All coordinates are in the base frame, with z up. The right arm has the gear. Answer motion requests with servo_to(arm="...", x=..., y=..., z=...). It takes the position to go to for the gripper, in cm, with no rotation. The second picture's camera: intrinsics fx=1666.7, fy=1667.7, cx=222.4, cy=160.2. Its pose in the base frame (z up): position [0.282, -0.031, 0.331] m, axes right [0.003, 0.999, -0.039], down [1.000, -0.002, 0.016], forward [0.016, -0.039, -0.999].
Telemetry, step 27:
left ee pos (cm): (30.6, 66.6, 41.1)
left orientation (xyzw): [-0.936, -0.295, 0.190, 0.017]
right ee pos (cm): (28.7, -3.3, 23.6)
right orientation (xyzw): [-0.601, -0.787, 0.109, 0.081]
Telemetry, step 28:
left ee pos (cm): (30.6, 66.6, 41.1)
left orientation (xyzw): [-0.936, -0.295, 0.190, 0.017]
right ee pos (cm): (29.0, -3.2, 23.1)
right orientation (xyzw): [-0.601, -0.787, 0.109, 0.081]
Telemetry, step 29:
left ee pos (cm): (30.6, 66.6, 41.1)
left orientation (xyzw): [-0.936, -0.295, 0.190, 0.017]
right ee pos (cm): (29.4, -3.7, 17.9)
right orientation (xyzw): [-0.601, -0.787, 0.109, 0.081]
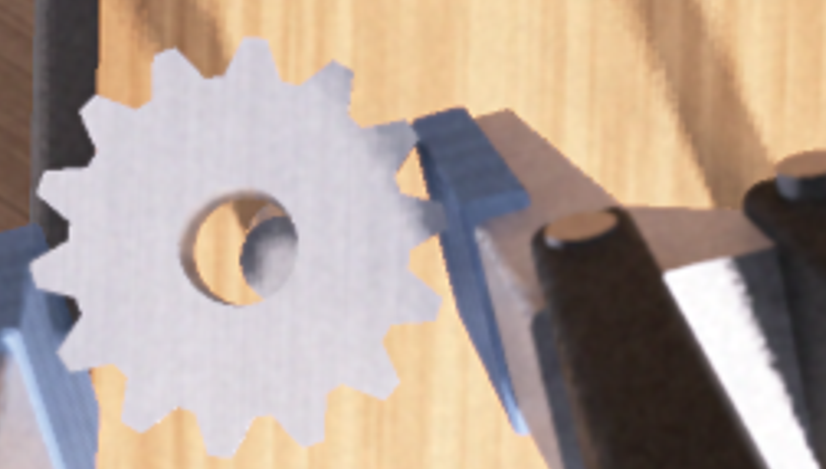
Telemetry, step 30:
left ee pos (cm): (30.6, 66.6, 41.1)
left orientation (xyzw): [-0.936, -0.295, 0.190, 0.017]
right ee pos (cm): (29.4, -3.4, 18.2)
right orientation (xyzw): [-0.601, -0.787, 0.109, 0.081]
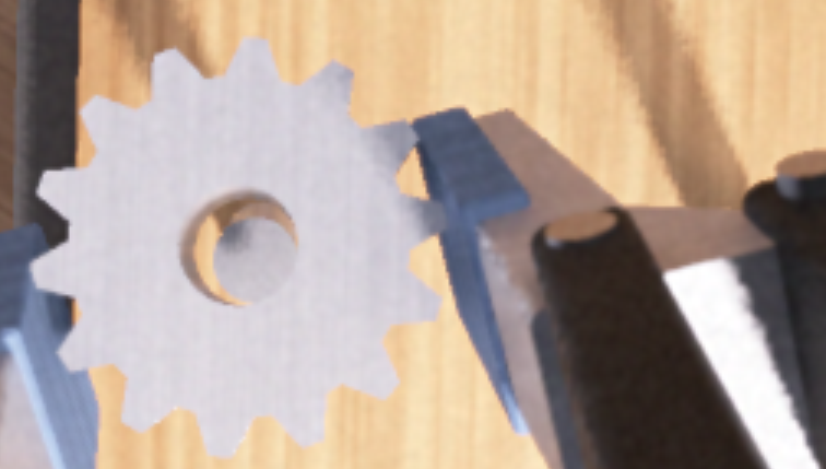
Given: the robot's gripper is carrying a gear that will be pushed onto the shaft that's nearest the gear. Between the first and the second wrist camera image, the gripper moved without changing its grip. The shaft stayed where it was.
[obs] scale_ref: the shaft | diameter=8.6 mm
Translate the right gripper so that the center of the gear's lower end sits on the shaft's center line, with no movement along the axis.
servo_to(arm="right", x=29.6, y=-3.4, z=18.2)
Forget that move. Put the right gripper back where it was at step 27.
servo_to(arm="right", x=28.7, y=-3.3, z=23.6)
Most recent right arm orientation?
[-0.601, -0.787, 0.109, 0.081]
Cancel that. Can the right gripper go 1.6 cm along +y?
servo_to(arm="right", x=29.4, y=-1.8, z=18.2)
